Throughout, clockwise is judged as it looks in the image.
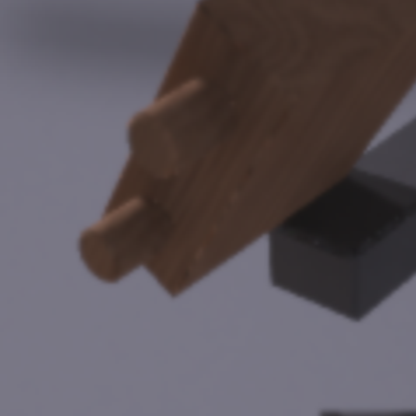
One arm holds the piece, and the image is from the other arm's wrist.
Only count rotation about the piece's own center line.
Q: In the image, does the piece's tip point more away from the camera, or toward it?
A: Toward
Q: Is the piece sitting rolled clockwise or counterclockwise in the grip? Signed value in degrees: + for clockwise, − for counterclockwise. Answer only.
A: 32
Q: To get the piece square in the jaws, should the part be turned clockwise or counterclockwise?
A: Counterclockwise
